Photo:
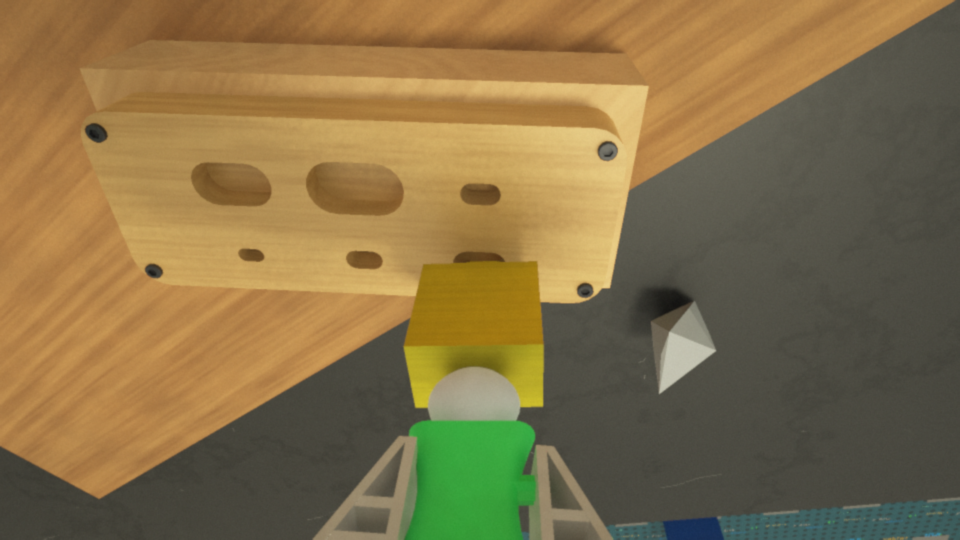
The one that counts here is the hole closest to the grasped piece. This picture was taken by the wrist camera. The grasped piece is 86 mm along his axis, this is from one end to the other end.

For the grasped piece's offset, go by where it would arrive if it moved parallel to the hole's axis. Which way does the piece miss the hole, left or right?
right
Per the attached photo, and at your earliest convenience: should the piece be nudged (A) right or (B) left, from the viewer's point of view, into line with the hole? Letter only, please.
B
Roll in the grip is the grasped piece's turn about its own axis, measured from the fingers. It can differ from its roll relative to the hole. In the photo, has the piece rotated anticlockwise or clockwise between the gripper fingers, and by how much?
It has rotated 6° anticlockwise between the fingers.
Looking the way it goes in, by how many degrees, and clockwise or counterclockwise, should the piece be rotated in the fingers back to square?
It should be rotated 6° clockwise back to square.
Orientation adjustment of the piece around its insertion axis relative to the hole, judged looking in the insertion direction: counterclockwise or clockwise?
clockwise
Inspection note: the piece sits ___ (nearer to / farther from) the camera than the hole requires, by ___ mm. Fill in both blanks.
Nearer to, 1.1 mm
